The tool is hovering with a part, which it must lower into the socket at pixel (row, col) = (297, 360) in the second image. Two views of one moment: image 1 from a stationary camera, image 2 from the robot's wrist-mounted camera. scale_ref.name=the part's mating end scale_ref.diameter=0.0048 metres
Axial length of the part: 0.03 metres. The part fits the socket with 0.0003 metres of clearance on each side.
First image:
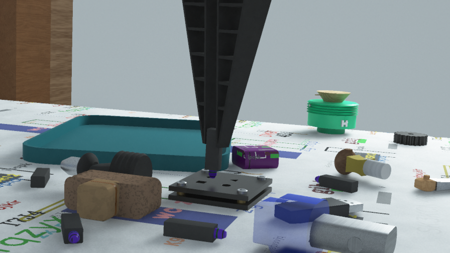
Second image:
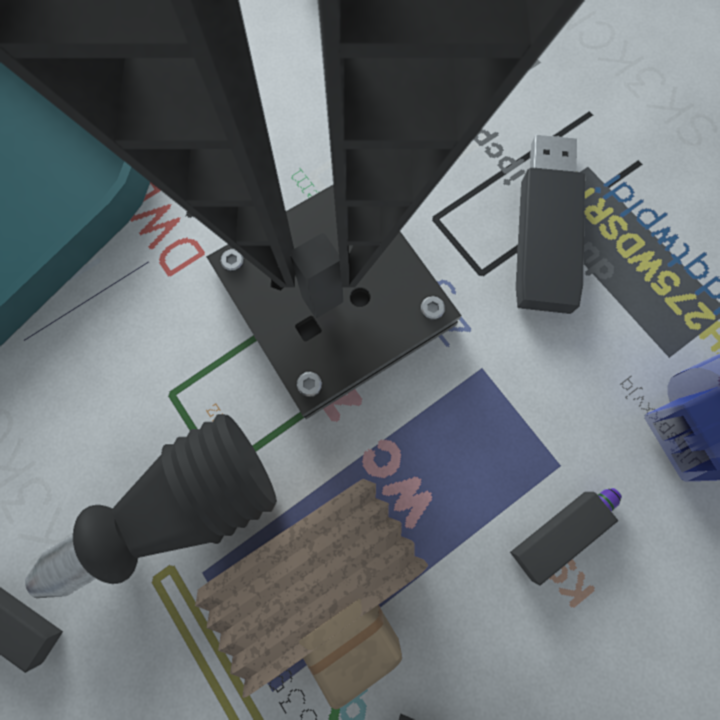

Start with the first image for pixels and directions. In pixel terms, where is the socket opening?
(226, 185)
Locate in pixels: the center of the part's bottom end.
(212, 177)
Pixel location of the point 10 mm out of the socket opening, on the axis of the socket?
(227, 168)
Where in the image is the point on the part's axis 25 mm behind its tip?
(214, 136)
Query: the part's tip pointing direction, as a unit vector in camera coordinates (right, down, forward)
[-0.06, 0.99, 0.15]
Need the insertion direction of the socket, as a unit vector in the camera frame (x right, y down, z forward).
[-0.05, 0.99, 0.14]
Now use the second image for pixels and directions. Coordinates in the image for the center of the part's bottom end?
(323, 306)
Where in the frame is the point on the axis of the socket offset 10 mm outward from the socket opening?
(359, 282)
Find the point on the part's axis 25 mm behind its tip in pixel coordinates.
(316, 265)
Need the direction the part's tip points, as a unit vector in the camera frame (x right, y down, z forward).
[0.00, 0.25, 0.97]
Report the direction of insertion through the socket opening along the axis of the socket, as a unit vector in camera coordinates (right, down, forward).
[0.02, 0.25, 0.97]
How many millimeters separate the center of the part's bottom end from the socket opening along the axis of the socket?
3.0 mm
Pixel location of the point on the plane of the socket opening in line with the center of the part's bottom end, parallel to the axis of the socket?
(324, 310)
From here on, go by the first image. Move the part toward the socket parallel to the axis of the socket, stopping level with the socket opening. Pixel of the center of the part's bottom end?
(212, 182)
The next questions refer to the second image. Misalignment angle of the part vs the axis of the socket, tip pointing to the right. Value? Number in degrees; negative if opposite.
-1
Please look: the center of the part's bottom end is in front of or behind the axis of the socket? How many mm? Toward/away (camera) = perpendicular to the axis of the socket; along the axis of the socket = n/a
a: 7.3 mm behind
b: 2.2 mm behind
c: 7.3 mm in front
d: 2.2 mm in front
d
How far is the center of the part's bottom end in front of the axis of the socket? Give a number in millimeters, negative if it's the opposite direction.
2.2
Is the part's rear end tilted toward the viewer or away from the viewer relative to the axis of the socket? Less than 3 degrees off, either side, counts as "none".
none
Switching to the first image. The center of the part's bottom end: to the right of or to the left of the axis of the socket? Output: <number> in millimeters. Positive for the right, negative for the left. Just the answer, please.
-8.5
